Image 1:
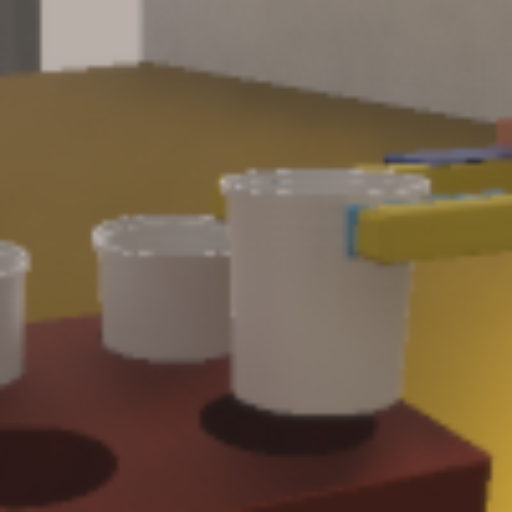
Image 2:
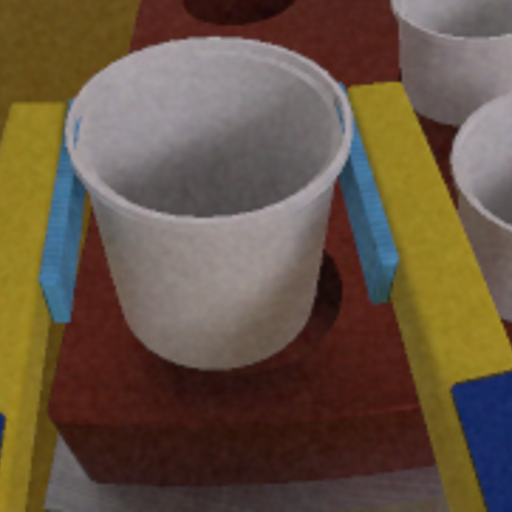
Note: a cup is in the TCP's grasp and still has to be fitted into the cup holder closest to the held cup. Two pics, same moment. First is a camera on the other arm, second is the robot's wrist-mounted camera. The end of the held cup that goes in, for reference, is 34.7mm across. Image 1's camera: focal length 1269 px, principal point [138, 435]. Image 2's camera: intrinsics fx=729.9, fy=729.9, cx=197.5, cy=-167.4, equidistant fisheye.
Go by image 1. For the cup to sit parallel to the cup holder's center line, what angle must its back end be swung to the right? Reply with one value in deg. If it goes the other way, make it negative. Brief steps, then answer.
Leading end at [316, 390]
30 mm back along its center line: [321, 248]
If it were straight, that would be at [324, 251]
The difference has a component of 3.4 px to the left
At about 5.01 px/mm, that's 3.4 / 5.01 = 0.7 mm
Its back end leans asin(0.7 / 30) = 1° that way, so its leading end points to the right
Answer: 1
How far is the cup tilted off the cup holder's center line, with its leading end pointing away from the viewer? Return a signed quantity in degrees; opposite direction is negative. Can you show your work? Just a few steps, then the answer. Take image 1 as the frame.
If it were straight, the cup would be seen about 69° from end-on
It's seen about 74° from end-on
Its back end leans 74 - 69 = 5° away from the viewer, so its leading end points toward the viewer
Answer: -5
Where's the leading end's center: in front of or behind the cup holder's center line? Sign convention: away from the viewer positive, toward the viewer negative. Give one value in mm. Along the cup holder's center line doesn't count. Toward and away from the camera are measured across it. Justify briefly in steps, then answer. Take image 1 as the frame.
Image 1: leading end at [316, 390], cup holder at [287, 419]
Image 2: leading end at [217, 290], cup holder at [242, 293]
Let g be the gap along the axis, d the offset away from image 1's camera, and s the offset to the right in image 1
s ≈ 5.8 mm
In image 1 it looks 6.4 mm out along the axis: 0.92 g + 0.39 d = 6.4
In image 2 it looks -4.3 mm across the axis (right is positive): 0.79 d - 0.61 s = -4.3
Solving: g = 7.4 mm, d = -1.0 mm
Answer: -1.0
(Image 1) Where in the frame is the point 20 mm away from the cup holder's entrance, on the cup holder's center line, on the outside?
[291, 330]
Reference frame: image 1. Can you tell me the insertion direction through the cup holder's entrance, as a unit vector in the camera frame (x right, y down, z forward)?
[0.00, 0.92, 0.40]
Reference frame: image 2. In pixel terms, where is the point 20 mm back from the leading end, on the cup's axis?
[213, 221]
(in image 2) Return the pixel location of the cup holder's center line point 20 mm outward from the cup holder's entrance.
[231, 227]
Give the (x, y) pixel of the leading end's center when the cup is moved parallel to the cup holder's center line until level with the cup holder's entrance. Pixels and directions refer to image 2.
[221, 312]
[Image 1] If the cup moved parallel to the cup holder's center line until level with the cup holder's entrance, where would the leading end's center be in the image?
[314, 422]
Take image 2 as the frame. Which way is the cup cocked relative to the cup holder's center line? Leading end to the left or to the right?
Left
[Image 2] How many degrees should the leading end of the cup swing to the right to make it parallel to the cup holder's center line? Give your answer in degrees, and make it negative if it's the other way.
5
